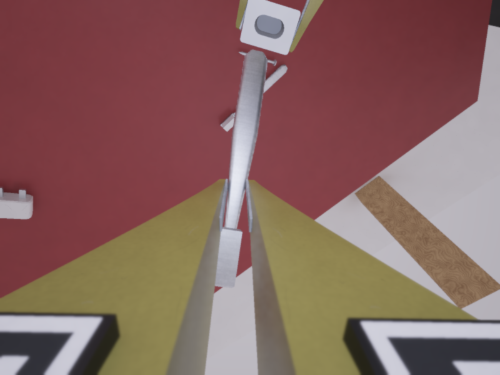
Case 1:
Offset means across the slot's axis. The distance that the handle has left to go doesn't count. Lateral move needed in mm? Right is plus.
5.9 mm

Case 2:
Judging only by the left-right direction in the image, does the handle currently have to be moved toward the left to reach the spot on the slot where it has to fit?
No

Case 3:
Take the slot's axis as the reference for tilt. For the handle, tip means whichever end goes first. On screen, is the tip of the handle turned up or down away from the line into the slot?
up

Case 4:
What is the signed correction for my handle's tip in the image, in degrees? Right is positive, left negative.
-4°

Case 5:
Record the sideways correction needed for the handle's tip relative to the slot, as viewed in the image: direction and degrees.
Left, 4°

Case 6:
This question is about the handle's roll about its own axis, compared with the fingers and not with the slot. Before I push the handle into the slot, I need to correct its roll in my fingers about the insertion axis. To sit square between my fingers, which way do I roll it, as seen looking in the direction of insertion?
Counterclockwise

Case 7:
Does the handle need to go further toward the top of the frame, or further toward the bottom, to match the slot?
Further toward the top

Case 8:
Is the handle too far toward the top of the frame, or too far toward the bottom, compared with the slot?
Too far toward the bottom

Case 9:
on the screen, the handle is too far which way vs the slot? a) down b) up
a
